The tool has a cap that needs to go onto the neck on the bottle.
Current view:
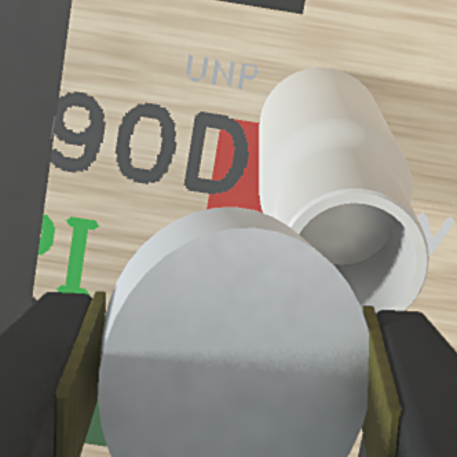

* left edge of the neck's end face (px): [280, 268]
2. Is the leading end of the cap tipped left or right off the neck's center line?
left
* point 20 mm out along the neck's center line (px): [371, 334]
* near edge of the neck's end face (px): [348, 193]
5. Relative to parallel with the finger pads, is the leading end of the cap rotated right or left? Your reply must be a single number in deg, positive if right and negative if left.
-10
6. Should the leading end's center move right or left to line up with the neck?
right
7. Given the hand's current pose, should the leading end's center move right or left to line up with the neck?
right
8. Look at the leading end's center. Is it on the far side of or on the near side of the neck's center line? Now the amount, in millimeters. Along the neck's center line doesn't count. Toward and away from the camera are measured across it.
near side, 8.6 mm
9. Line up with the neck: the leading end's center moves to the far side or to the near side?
far side
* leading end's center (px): [223, 330]
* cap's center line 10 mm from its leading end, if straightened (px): [219, 382]
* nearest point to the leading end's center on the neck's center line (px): [380, 372]
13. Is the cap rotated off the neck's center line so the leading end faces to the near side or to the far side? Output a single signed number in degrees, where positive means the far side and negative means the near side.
16
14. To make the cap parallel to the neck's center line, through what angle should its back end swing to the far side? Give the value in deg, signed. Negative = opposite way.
16
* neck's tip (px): [353, 262]
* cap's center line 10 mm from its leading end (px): [234, 358]
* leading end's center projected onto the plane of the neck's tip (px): [231, 229]
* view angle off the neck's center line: 32 degrees
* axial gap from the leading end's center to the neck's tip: 28.1 mm
